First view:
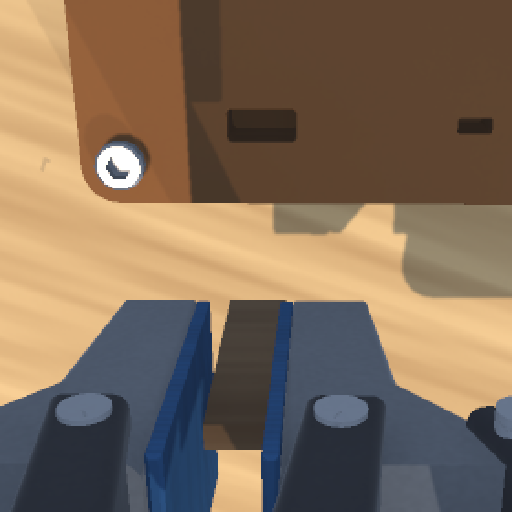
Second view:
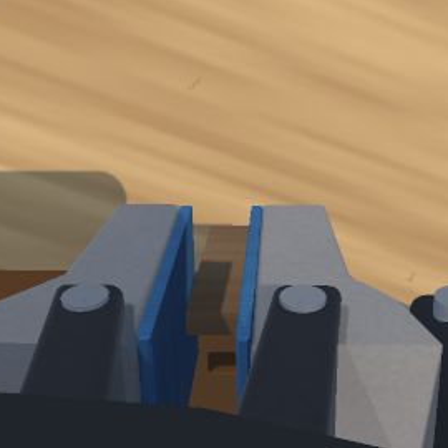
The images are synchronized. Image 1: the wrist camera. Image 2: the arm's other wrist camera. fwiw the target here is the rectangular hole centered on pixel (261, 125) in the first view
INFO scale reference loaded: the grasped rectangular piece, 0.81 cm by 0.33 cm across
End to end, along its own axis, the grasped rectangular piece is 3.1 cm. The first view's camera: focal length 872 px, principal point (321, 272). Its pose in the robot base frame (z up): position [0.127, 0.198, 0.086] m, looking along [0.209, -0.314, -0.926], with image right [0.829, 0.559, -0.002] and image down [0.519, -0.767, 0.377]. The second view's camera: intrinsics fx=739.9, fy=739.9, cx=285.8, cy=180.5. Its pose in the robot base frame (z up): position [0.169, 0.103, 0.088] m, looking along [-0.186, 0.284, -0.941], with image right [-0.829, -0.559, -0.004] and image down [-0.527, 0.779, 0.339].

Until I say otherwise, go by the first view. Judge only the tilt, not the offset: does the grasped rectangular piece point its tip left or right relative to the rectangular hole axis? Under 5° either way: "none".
none
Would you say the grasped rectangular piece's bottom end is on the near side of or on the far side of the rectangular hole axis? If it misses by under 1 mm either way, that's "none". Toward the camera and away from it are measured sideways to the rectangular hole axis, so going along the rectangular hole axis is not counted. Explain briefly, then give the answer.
The first view: tip at (258, 310), rectangular hole at (261, 125)
The second view: tip at (234, 234), rectangular hole at (233, 363)
Let g be the gap along the axis, d the offset away from the first view's camera, and s the offset to the right in the first view
s ≈ 4.8 mm
In the first view it looks 25.0 mm out along the axis: 0.23 g + 0.97 d - 0.09 s = 25.0
In the second view it looks -21.0 mm out along the axis: 0.56 g - 0.83 d - 0.07 s = -21.0
Solving: g = 1.5 mm, d = 25.9 mm
Final answer: far side
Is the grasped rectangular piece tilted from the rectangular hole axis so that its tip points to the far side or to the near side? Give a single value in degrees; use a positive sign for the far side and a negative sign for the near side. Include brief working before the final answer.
If it were straight, the grasped rectangular piece would be seen about 25° from end-on
It's seen about 27° from end-on
Its back end leans 27 - 25 = 2° to the far side, so its tip points to the near side
Final answer: -2
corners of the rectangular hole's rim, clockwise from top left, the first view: (225, 108), (296, 108), (296, 141), (227, 141)
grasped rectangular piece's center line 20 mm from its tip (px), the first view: (247, 384)
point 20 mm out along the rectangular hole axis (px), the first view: (249, 165)
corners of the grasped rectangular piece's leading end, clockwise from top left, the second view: (210, 225), (258, 225), (258, 243), (211, 243)
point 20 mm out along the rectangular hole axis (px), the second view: (224, 435)
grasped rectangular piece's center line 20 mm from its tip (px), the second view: (224, 286)
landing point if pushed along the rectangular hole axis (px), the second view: (235, 231)
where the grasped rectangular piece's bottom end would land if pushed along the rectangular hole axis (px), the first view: (259, 306)
